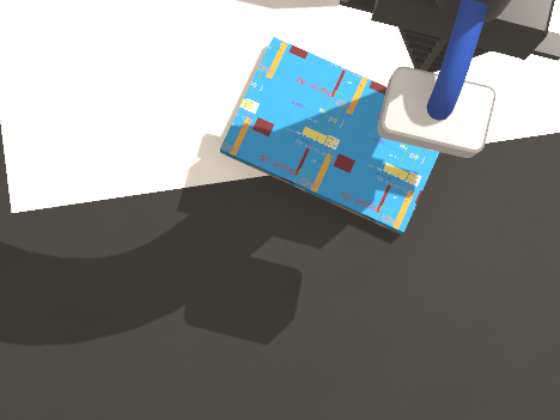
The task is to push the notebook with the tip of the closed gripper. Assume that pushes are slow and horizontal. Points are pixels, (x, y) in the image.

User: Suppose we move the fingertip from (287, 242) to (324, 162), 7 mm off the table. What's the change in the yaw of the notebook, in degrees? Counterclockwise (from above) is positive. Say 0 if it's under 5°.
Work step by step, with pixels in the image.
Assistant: In the image, it goes mostly up.
The center of mass is at (336, 135).
The push's line passes through the center of mass.
Pushing up, through the center of mass, slides it with almost no turn.
Answer: 0
